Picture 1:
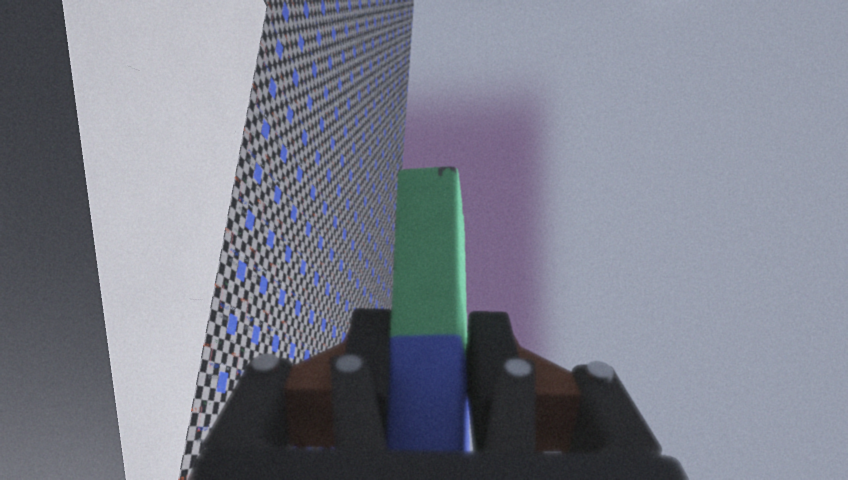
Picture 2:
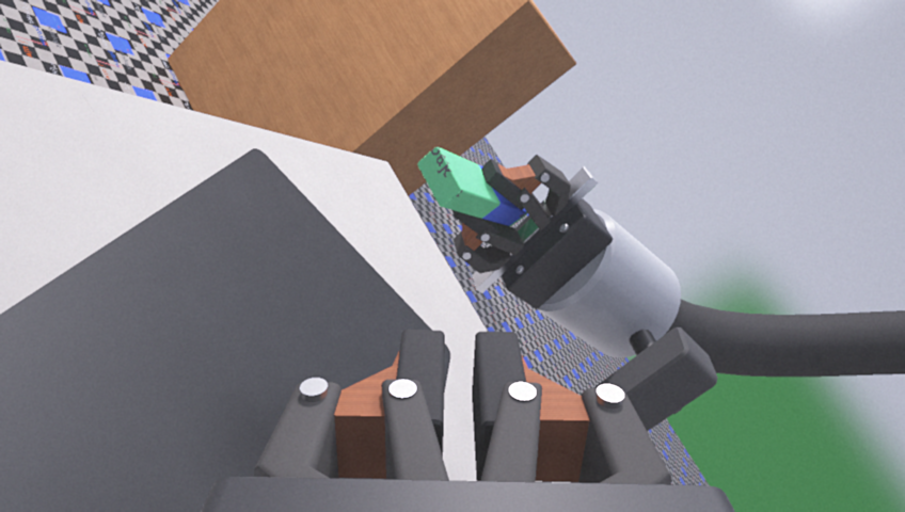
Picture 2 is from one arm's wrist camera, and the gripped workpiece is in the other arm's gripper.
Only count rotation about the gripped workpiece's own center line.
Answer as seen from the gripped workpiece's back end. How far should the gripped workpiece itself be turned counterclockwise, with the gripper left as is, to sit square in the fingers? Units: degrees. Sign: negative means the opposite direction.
-9
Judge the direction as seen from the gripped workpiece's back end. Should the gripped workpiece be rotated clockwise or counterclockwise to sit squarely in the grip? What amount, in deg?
clockwise, 9°
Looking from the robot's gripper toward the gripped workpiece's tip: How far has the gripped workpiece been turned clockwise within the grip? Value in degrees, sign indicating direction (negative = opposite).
-9
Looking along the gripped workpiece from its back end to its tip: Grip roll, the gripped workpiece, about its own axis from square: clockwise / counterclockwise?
counterclockwise
